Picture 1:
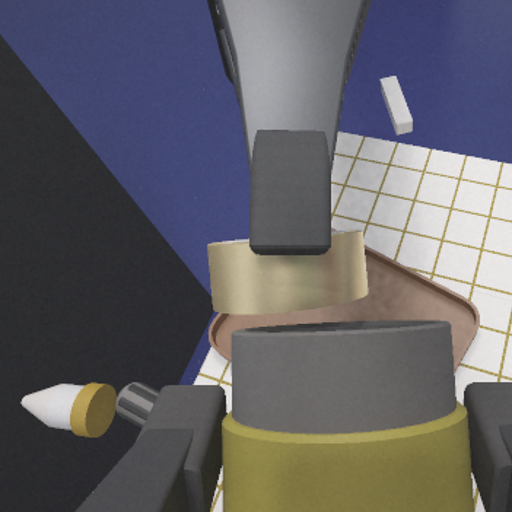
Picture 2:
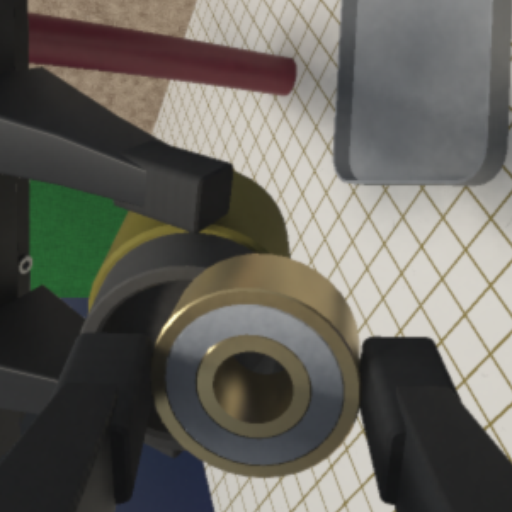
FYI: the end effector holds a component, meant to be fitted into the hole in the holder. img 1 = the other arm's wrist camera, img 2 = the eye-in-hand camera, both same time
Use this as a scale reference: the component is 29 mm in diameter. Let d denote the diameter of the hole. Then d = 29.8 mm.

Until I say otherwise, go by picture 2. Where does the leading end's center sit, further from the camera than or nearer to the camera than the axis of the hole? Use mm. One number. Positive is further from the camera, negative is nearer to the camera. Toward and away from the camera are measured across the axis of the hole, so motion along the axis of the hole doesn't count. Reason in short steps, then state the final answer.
Picture 2: leading end at (264, 342), hole at (186, 364)
Picture 1: leading end at (291, 299), hole at (341, 325)
Let g be the gap along the axis, d the offset away from picture 2's camera, and s the offset to the right in picture 2
s ≈ 12.0 mm
In picture 2 it looks -4.7 mm out along the axis: 0.6 g + 0.8 d - 0.08 s = -4.7
In picture 1 it looks 5.3 mm out along the axis: 1.0 g + 0.04 s = 5.3
Solving: g = 4.8 mm, d = -8.3 mm
Answer: -8.3
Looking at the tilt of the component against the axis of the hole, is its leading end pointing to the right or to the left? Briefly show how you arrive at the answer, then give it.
Leading end at (264, 342)
10 mm back along its center line: (254, 380)
If it were straight, that would be at (265, 384)
The difference has a component of 11.0 px to the left
At about 7.26 px/mm, that's 11.0 / 7.26 = 1.5 mm
Its back end leans asin(1.5 / 10) = 9° that way, so its leading end points to the right
Answer: Right
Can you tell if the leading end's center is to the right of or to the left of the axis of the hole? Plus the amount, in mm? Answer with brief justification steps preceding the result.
Leading end at (264, 342), hole at (186, 364)
Gap along the axis ≈ 4.8 mm
Pushed straight in, it lands at (263, 324)
Its miss has a component of 74.2 px to the right
Scale that way ≈ 6.17 px/mm
Offset = 74.2 / 6.17 = 12.0 mm
Answer: Right, 12.0 mm
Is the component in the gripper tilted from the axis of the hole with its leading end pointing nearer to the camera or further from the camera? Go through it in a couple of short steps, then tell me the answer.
Leading end at (264, 342)
10 mm back along its center line: (254, 380)
If it were straight, that would be at (265, 384)
The difference has a component of 3.6 px nearer to the camera
At about 6.13 px/mm, that's 3.6 / 6.13 = 0.6 mm
Its back end leans asin(0.6 / 10) = 3° that way, so its leading end points further from the camera
Answer: Further
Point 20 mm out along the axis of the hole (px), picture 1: (336, 206)
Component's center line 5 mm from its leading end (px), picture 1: (289, 272)
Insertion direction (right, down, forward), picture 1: [0.04, 0.99, -0.14]
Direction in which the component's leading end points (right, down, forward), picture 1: [0.09, 1.00, 0.01]
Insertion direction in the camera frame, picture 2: [-0.03, -0.31, 0.95]
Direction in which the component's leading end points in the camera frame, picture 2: [0.12, -0.24, 0.96]
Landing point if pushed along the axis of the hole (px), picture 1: (292, 325)
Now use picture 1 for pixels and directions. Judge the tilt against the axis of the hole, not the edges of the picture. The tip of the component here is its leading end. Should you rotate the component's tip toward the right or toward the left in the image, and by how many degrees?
Toward the left, 3°
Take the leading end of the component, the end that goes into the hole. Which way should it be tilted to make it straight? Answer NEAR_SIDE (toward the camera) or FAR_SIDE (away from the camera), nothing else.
NEAR_SIDE
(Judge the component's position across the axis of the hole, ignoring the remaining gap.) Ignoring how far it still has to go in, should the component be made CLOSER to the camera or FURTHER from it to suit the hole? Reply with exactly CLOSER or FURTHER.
CLOSER
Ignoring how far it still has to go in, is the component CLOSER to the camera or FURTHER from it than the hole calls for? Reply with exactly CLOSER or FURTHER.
FURTHER
